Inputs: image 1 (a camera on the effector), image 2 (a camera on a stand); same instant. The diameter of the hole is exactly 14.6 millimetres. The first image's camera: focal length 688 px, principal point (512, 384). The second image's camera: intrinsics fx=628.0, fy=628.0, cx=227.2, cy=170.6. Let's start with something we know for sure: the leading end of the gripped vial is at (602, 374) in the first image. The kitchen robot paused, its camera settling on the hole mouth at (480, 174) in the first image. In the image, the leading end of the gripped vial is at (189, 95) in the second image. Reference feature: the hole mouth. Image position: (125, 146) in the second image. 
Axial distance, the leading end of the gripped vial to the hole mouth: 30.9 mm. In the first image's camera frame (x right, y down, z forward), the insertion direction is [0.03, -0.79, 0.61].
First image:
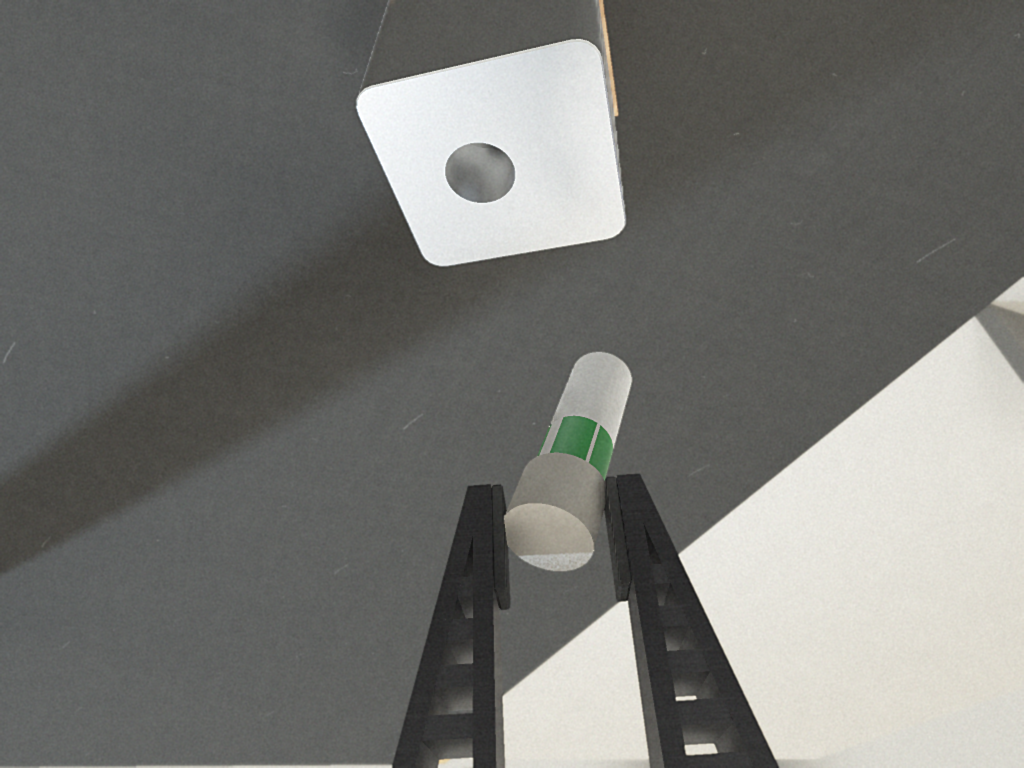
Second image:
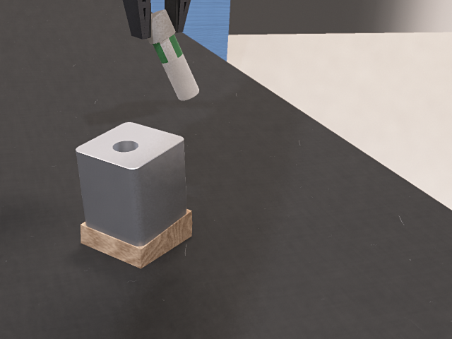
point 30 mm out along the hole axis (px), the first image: (470, 274)
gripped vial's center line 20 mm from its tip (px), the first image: (582, 434)
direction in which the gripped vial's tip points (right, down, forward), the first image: [0.29, -0.56, 0.78]
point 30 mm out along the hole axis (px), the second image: (120, 96)
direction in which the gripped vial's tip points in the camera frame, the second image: [0.38, 0.82, 0.42]
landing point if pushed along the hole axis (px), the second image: (191, 147)
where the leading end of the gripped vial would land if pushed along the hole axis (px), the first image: (596, 272)
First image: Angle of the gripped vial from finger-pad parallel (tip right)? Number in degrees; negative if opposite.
18
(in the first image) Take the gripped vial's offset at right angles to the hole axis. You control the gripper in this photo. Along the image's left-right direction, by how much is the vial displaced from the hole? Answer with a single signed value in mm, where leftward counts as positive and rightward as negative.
-26 mm
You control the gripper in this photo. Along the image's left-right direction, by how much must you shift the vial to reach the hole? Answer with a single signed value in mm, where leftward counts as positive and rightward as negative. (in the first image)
+26 mm
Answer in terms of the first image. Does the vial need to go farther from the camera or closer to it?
Closer to the camera, by 27 mm.
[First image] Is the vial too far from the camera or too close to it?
Too far from the camera, by 27 mm.
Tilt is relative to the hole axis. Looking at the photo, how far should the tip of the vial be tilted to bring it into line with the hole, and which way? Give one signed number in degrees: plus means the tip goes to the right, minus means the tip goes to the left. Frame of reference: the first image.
-15°
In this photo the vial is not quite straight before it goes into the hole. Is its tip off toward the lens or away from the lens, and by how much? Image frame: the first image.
Away from the lens, 17°
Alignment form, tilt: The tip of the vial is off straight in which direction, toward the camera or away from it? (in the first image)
The tip is off straight by 17° away from the camera.
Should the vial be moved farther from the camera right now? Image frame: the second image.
Yes
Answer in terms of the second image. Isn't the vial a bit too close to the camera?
Yes
